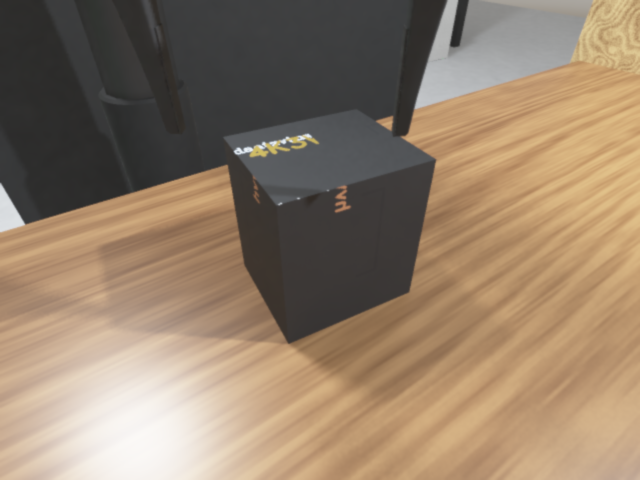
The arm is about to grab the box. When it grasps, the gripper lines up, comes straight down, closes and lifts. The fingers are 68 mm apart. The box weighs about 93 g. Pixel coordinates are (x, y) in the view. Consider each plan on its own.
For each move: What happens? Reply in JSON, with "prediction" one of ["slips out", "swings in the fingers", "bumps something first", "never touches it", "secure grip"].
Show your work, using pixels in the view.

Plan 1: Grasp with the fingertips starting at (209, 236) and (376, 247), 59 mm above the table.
Way in: clear.
The fingers overlap it by 22 mm from their tips.
They meet a corner or a slope.
That's too steep for friction to hold.
Answer: {"prediction": "slips out"}

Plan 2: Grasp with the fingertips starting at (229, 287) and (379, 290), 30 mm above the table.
Way in: clear.
The fingers overlap it by 51 mm from their tips.
They meet a corner or a slope.
That's too steep for friction to hold.
Answer: {"prediction": "slips out"}
